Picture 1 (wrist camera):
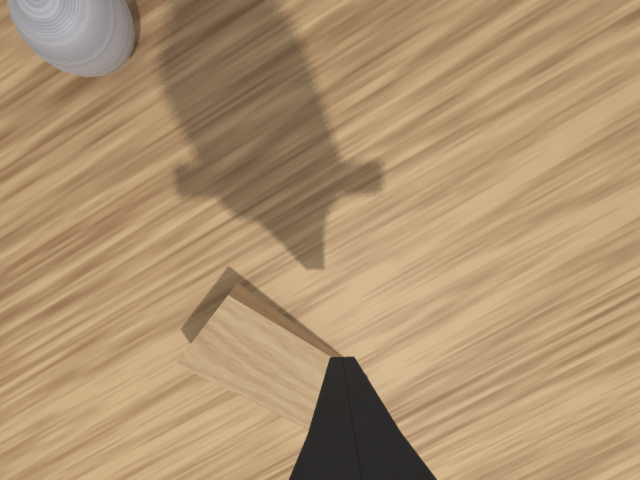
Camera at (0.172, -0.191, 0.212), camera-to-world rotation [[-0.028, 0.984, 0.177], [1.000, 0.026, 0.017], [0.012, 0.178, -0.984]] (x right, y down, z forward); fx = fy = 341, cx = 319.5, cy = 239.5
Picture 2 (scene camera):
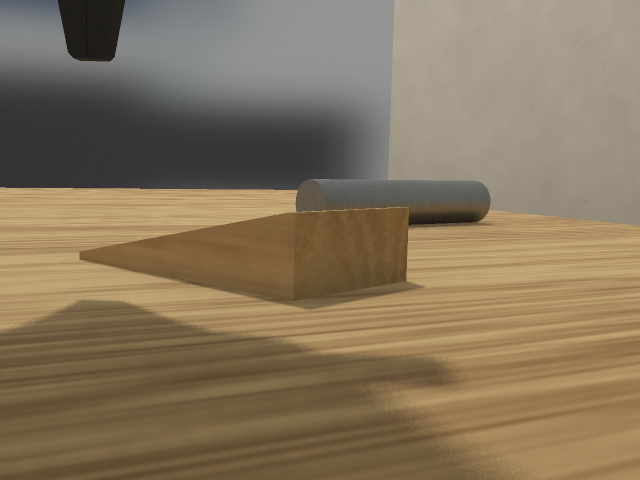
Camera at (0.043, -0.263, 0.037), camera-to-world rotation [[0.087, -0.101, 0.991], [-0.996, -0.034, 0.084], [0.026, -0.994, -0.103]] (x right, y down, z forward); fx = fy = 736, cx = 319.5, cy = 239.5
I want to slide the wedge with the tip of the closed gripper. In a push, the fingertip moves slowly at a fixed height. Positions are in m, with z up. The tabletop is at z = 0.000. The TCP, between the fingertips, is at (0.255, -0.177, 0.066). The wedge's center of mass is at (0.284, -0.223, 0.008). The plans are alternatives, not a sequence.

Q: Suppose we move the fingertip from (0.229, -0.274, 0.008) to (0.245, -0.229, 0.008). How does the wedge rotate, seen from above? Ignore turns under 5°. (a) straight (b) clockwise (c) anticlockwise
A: b

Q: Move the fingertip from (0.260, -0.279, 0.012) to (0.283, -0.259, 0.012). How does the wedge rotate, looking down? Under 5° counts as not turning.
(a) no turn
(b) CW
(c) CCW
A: c

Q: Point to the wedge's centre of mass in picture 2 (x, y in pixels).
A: (261, 249)
